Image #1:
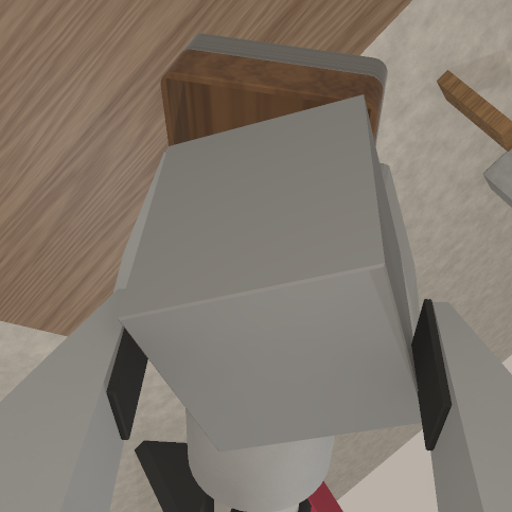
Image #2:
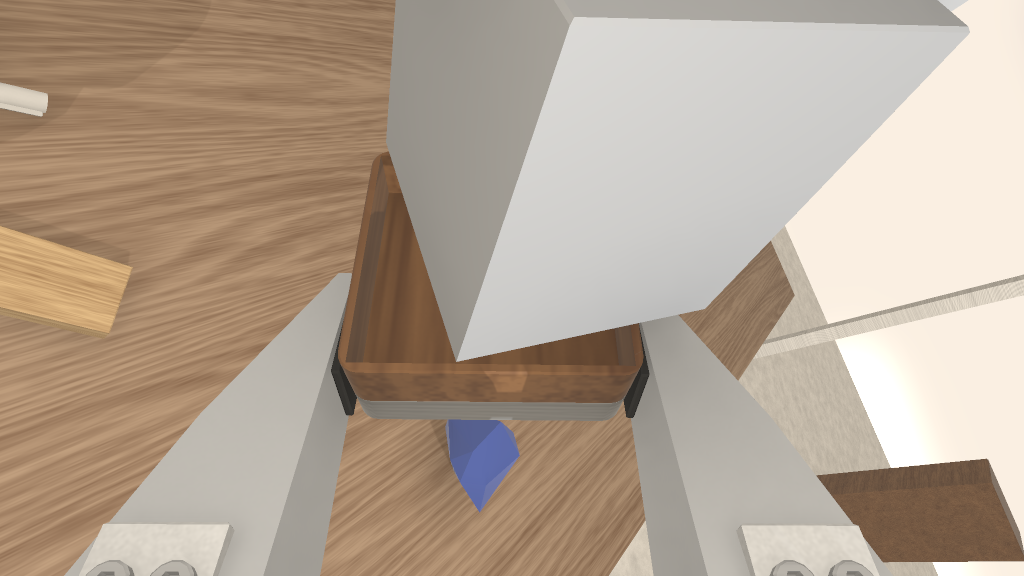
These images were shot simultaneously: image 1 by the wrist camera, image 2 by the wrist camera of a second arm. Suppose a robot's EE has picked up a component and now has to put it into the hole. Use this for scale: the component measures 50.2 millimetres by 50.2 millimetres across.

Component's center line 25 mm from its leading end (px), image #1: (290, 263)
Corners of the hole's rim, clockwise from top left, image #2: (381, 155), (607, 160), (635, 365), (345, 362)
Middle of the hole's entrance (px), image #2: (493, 248)
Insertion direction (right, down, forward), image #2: [-0.04, 0.55, 0.84]

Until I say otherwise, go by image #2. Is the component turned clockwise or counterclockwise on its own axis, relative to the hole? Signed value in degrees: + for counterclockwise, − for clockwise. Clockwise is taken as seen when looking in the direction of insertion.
19
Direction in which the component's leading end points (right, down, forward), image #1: [0.01, -0.73, 0.69]

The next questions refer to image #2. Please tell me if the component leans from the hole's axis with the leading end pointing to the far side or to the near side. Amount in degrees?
2° to the near side

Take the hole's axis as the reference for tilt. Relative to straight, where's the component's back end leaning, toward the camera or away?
It's leaning away from the camera.
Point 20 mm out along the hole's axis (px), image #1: (247, 225)
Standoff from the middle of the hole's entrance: 7 mm
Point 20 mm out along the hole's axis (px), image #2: (494, 180)
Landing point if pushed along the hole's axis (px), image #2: (538, 248)

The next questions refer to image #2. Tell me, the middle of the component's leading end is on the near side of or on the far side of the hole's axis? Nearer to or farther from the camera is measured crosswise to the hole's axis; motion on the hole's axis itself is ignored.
Far side

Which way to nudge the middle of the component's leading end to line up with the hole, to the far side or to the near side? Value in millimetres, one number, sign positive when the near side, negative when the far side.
1
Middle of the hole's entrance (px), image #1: (265, 180)

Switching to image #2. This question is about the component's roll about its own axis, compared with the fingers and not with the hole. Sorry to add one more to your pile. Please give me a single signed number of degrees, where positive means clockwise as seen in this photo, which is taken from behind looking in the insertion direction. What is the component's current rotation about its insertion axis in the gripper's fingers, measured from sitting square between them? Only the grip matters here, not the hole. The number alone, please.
-19

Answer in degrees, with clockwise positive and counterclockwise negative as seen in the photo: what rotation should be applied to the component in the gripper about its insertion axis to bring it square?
+19°
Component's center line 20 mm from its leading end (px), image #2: (573, 149)

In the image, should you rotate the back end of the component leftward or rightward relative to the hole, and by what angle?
Leftward, 11°
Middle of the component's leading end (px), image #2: (541, 225)
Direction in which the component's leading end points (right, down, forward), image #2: [-0.23, 0.55, 0.80]
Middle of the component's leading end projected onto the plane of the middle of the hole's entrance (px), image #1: (298, 185)
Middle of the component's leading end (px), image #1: (292, 201)

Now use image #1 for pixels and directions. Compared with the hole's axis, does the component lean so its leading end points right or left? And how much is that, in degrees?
10° left

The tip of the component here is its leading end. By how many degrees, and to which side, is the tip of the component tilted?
10° to the left
